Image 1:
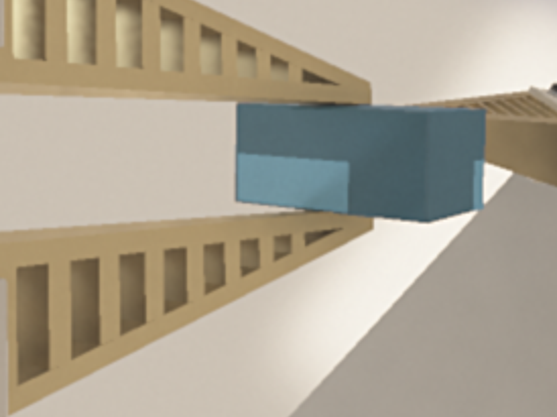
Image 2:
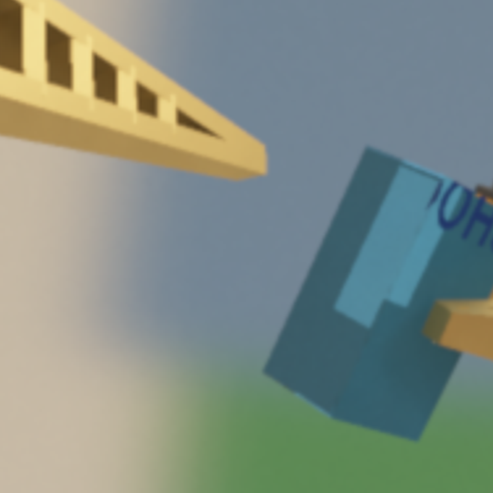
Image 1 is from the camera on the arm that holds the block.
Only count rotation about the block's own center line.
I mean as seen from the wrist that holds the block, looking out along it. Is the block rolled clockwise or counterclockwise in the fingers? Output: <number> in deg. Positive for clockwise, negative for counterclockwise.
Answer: 4.6

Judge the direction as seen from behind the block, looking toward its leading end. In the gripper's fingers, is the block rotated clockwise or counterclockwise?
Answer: Clockwise

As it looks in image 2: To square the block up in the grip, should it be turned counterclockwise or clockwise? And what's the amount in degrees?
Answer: 4.6 deg clockwise

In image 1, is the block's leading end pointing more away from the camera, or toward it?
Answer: Away
